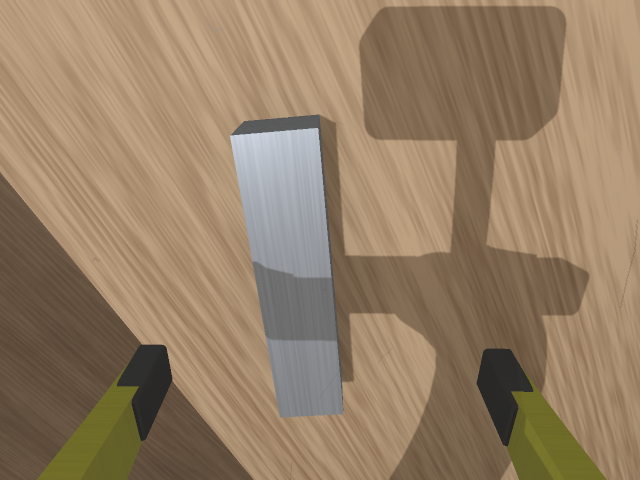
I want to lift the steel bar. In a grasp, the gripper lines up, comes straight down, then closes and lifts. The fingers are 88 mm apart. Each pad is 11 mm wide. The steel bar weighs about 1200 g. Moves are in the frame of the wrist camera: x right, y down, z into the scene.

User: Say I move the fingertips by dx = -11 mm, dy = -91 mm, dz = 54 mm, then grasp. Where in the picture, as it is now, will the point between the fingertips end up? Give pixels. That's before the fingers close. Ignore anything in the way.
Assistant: (296, 106)

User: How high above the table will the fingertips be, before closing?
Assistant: 14 mm

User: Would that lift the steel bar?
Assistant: No

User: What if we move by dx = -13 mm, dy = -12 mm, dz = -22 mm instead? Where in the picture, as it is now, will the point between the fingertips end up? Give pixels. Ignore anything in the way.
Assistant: (270, 342)

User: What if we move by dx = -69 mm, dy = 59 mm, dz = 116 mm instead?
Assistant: (198, 409)

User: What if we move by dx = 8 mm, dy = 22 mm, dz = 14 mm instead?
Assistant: (347, 422)
